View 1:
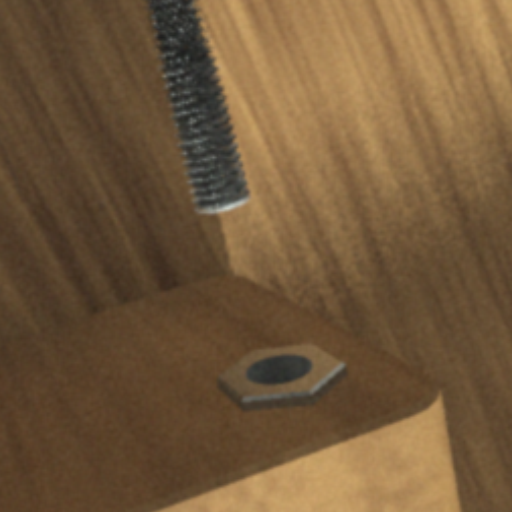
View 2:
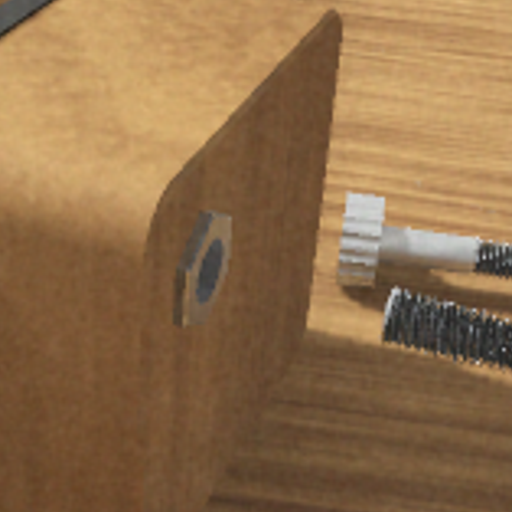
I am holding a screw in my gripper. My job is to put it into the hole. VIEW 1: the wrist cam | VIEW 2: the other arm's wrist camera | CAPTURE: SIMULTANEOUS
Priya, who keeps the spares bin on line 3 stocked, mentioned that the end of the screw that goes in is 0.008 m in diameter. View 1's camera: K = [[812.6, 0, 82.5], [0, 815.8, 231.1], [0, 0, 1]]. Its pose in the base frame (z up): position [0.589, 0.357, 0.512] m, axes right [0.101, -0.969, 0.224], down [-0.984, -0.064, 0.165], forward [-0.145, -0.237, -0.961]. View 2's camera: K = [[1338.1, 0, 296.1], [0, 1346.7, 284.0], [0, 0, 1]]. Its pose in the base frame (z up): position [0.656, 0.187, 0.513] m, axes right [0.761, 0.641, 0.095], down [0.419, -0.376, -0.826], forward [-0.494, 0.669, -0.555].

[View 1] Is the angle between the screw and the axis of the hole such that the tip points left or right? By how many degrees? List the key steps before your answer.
Tip at (222, 204)
20 mm back along its center line: (185, 56)
If it were straight, that would be at (190, 55)
The difference has a component of 5.1 px left
At about 7.92 px/mm, that's 5.1 / 7.92 = 0.6 mm
Its tail end leans asin(0.6 / 20) = 2° that way, so its tip points right
Answer: Right, 2°
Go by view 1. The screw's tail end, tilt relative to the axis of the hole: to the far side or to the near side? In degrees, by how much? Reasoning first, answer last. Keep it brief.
If it were straight, the screw would be seen about 77° from end-on
It's seen about 76° from end-on
Its tail end leans 77 - 76 = 1° to the near side, so its tip points to the far side
Answer: Near side, 1°
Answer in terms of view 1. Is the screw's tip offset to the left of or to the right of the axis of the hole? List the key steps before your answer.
Tip at (222, 204), hole at (278, 369)
Gap along the axis ≈ 24.8 mm
Pushed straight in, it lands at (259, 373)
Its miss has a component of 19.6 px left
Scale that way ≈ 7.26 px/mm
Offset = 19.6 / 7.26 = 2.7 mm
Answer: Left
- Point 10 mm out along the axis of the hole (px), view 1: (264, 302)
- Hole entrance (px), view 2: (209, 271)
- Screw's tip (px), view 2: (388, 314)
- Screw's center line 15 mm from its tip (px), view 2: (497, 342)
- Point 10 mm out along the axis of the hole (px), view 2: (278, 290)
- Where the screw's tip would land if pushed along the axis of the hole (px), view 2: (216, 266)
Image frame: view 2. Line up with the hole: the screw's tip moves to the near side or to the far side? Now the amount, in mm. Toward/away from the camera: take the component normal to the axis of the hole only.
Near side, 2.6 mm
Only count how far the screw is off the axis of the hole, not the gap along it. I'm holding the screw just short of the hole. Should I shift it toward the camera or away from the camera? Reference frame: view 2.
I should shift it toward the camera.
